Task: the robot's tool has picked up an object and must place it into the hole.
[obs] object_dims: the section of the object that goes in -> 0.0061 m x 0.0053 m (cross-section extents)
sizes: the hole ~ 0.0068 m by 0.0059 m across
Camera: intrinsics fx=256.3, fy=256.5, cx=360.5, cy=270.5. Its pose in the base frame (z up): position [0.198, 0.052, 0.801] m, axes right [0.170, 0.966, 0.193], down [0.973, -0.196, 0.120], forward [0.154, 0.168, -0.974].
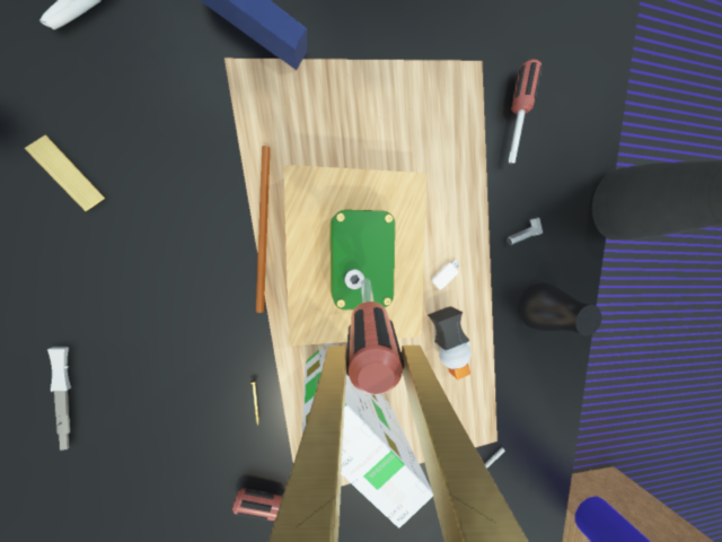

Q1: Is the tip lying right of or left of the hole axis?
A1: right

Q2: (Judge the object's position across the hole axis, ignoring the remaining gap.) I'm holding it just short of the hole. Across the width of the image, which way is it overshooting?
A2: To the right.

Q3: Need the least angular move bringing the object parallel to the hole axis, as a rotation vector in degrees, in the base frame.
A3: [-12, -8, 0]

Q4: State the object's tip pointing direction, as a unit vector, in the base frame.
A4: [-0.14, 0.20, -0.97]

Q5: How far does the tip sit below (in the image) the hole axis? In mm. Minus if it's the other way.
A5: +0.7

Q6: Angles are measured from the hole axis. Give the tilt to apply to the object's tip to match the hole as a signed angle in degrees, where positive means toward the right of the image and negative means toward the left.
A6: -10°

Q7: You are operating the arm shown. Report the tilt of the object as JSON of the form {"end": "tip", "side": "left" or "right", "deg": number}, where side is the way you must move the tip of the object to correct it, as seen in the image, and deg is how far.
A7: {"end": "tip", "side": "left", "deg": 10}

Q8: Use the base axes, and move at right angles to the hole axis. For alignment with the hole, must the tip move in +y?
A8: no

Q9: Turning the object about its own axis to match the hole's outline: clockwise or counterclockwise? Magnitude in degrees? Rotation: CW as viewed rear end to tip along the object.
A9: Hard to tell from this view: somewhere between 13° clockwise and 17° counterclockwise. I'd look again from closer, or from another side.

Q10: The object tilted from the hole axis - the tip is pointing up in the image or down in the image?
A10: up
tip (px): [365, 282]
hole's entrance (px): [354, 279]
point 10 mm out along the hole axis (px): [357, 281]
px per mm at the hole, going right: 1.5
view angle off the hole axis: 13°
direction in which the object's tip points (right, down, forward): [-0.02, -0.29, 0.96]

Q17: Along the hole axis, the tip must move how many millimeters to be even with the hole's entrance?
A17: Can't tell exactly from nearly end-on: probably 0 to 11 mm. A look from the side would settle it.
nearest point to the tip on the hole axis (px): [356, 281]
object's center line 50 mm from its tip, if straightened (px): [388, 299]
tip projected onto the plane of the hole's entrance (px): [363, 280]
